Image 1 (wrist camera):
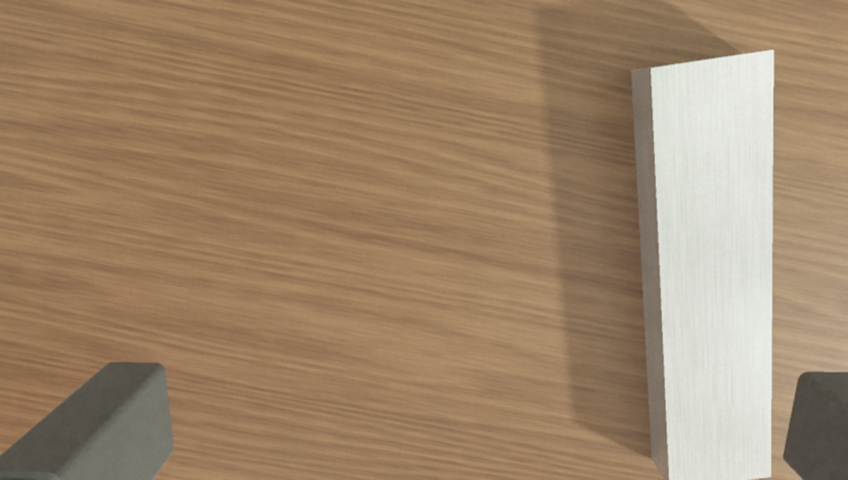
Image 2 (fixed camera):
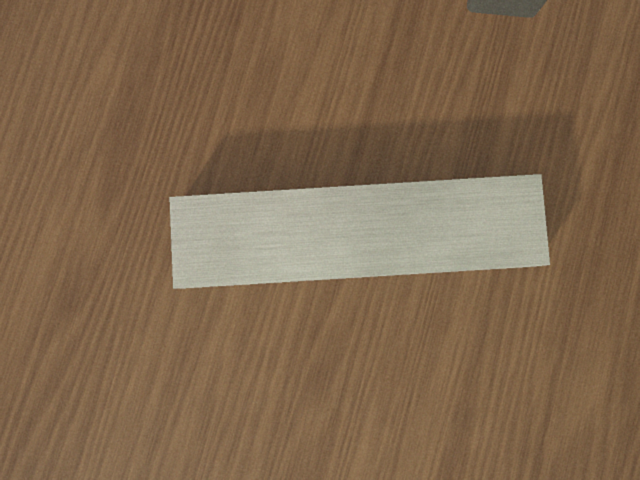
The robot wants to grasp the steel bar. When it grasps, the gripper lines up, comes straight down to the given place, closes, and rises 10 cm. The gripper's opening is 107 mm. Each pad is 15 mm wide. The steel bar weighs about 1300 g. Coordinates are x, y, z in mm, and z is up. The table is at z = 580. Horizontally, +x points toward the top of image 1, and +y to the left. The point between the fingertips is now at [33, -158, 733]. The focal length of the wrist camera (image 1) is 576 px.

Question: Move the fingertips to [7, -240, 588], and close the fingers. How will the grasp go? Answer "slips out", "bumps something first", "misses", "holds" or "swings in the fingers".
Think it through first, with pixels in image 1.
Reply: Open fingertips: [515, 282] and [766, 286]
Their height above the table: 8 mm
Way in: clear.
The fingers overlap it by 13 mm from their tips.
Width at the pads: 44 mm
Once gripped, the pads press on it head-on.
Weight: about 1300 g
Center of mass: [704, 283], 2 mm horizontally from the middle of where it's gripped
The pads can hold that.
Answer: holds
